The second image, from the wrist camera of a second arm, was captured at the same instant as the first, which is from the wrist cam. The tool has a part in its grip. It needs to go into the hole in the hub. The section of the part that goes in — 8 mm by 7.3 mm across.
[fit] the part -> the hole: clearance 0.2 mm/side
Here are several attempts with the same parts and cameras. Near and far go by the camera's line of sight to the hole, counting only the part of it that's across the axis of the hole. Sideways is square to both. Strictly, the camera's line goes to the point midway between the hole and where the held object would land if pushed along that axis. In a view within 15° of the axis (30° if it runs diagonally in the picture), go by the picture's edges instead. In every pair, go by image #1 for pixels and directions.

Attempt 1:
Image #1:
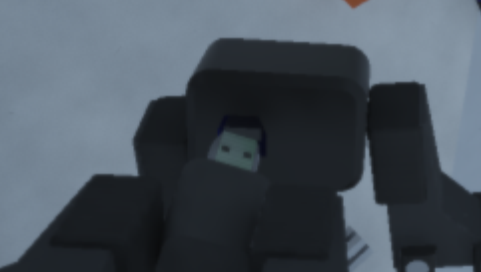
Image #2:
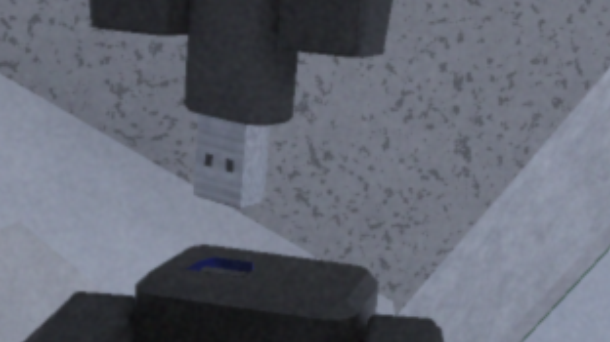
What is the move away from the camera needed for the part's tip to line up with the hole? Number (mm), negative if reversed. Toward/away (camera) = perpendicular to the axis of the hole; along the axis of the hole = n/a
1
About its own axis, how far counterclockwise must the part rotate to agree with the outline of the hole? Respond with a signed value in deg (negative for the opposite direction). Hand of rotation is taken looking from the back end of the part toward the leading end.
16.8
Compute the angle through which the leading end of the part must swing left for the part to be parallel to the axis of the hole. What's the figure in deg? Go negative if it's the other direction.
-2.9

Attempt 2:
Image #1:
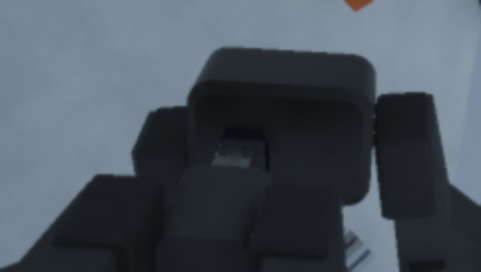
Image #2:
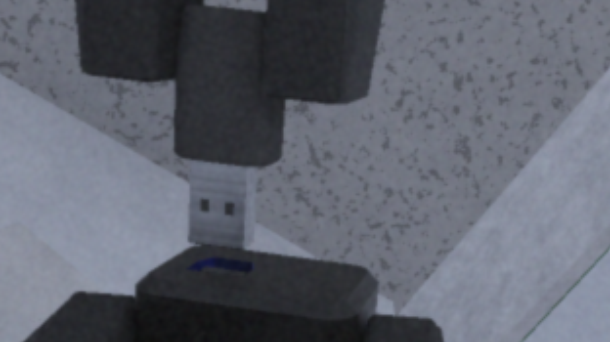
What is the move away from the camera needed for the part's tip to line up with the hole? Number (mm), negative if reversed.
0
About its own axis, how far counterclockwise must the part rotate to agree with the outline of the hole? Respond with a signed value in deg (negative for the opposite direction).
0.0
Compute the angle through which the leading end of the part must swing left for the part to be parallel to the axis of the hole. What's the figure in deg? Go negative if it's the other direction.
0.0
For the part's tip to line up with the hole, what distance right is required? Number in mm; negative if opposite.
0
